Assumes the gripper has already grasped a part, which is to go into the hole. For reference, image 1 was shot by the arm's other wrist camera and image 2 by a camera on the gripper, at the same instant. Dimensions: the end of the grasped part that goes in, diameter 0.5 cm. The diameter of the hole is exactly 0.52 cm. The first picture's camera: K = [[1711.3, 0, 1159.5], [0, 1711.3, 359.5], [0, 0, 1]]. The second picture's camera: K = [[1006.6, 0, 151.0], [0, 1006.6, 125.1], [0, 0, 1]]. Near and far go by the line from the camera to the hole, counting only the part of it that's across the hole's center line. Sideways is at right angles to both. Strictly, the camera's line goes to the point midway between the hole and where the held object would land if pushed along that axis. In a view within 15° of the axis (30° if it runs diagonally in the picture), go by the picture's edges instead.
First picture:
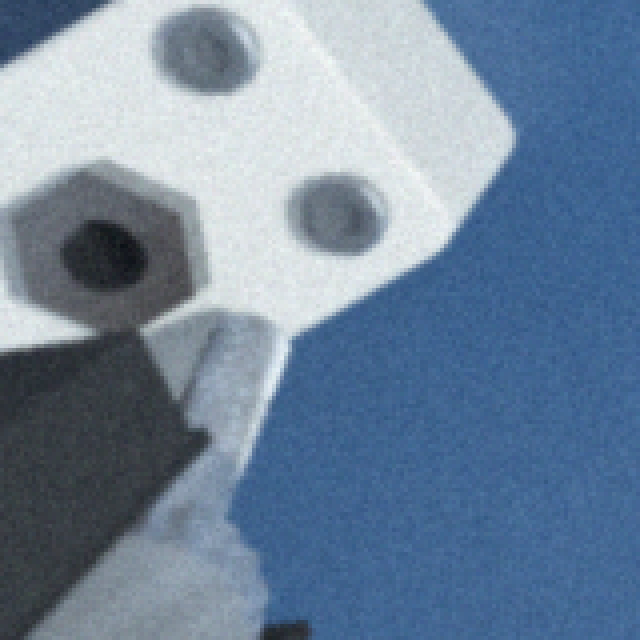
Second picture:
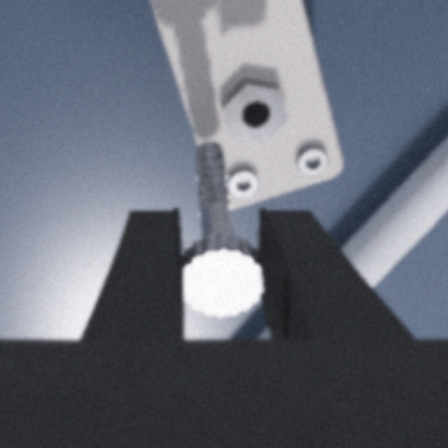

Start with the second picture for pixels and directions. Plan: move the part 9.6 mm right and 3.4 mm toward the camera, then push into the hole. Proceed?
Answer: No. Tilt the part's rear end 7 degrees right and 3 degrees toward the camera, pivoting on its leading end. Then make that move, and slide it straight in.
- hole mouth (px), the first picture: (104, 257)
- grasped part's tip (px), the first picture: (249, 343)
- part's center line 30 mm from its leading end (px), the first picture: (144, 582)
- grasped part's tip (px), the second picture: (209, 151)
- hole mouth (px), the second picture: (255, 114)
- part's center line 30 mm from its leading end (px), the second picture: (220, 262)
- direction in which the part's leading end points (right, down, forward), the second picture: [0.00, -0.52, 0.85]
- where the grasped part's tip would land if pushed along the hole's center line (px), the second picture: (209, 150)
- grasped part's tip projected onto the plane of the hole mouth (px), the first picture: (252, 341)
